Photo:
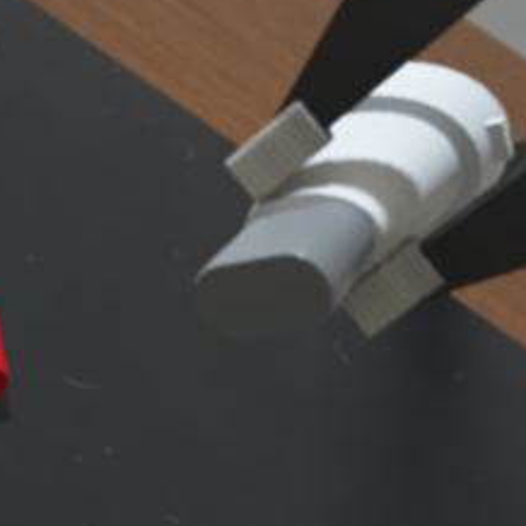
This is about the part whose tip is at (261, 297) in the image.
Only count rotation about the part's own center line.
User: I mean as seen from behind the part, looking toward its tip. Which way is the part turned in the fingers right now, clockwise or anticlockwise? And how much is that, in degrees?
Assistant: Anticlockwise, 24°
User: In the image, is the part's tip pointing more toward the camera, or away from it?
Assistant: Toward
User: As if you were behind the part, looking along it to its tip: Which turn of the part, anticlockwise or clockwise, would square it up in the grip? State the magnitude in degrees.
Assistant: Clockwise, 24°
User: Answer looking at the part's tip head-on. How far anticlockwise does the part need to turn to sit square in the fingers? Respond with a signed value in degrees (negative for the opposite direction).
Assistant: 24
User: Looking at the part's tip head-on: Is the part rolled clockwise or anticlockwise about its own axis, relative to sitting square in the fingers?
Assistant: Clockwise
